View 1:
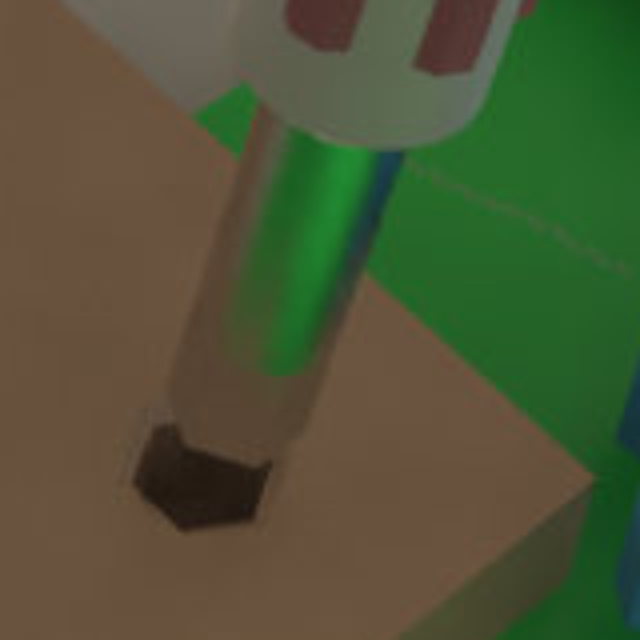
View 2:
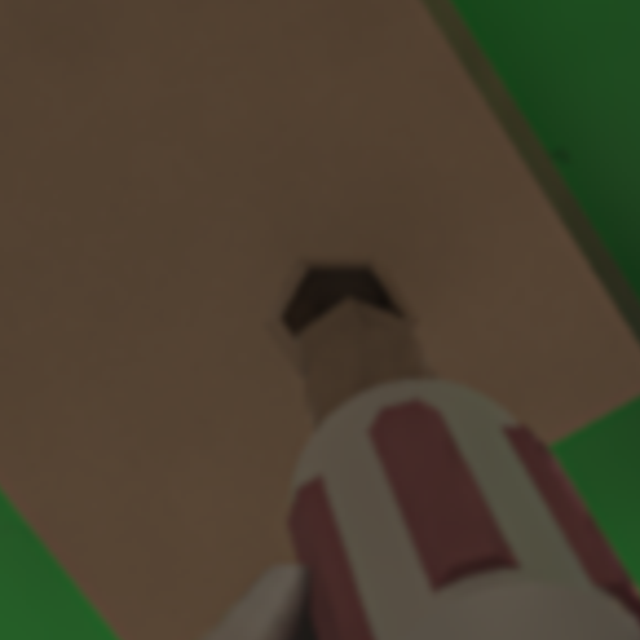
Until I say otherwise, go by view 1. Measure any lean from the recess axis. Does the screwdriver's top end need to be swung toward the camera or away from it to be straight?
The top end needs to be swung toward the camera.
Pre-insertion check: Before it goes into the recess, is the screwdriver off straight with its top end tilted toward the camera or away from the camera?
Its top end is tilted 9.1° away from the camera.
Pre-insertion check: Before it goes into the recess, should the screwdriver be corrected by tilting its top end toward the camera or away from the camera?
Its top end should be tilted 9.1° toward the camera.
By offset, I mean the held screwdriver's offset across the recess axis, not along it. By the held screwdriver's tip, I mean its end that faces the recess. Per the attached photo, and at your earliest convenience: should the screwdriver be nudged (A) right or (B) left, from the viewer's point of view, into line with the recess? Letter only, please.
B
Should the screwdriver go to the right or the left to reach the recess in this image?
The left
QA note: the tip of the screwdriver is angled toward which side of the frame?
Left
